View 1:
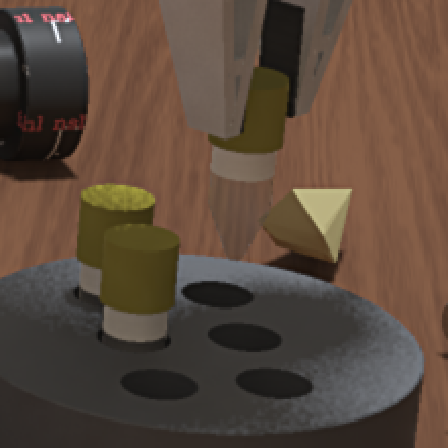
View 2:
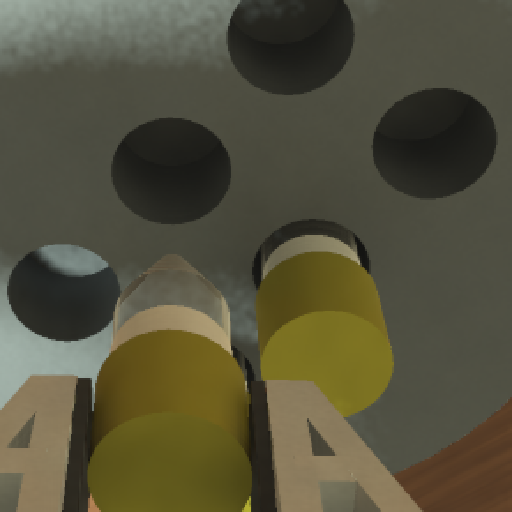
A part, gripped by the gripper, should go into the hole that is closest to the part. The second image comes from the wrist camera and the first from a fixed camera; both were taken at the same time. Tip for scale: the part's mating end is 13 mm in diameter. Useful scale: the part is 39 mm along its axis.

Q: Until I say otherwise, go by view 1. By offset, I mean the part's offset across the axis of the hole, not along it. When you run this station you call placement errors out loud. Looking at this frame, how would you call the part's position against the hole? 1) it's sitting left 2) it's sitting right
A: 1

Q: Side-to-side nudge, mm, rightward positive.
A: 4 mm

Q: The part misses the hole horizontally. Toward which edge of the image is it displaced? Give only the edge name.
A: left

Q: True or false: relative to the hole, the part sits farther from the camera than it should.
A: True

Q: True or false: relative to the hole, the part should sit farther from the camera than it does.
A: False

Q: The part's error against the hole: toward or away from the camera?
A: Away
